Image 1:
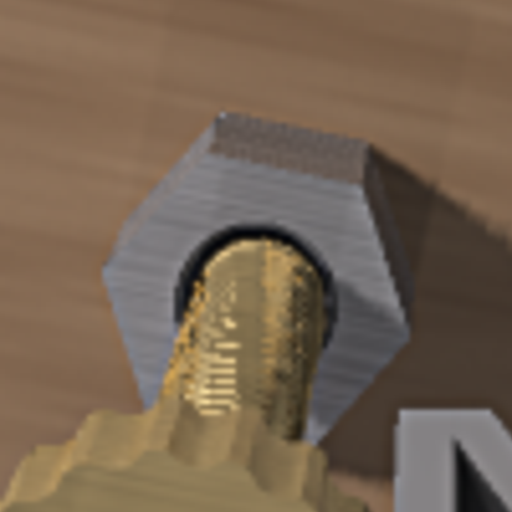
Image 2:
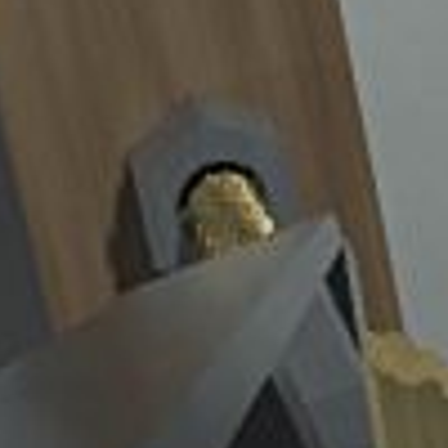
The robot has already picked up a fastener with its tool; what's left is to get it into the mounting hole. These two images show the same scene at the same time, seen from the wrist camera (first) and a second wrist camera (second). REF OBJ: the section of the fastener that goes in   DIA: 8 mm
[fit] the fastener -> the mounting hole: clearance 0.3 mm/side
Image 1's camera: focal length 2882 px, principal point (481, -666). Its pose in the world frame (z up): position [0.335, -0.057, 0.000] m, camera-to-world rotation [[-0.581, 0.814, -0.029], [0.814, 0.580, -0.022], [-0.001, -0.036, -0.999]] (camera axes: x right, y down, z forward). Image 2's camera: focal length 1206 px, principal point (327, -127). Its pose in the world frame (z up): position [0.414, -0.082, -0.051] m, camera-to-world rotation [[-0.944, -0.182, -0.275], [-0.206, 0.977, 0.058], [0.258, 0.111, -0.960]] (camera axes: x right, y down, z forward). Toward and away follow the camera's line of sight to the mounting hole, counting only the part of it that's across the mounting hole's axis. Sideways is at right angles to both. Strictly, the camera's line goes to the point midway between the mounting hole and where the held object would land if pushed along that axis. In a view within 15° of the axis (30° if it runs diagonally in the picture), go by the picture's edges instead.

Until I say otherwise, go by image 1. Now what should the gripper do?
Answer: It's lined up and straight, so guide it straight in.
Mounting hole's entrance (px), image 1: (255, 304)
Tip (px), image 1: (260, 305)
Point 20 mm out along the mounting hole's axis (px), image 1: (225, 421)
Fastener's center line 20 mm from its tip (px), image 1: (229, 420)
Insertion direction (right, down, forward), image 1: [0.00, 0.04, 1.00]
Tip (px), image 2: (222, 207)
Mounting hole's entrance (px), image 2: (221, 205)
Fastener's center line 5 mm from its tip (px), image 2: (231, 226)
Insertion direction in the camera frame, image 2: [-0.26, -0.11, 0.96]
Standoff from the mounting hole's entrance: 0.2 mm
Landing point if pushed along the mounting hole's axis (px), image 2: (222, 207)
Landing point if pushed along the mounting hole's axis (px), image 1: (260, 304)
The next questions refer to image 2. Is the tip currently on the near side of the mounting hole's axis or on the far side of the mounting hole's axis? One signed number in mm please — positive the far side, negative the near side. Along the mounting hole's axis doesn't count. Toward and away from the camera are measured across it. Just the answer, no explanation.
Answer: 0.3
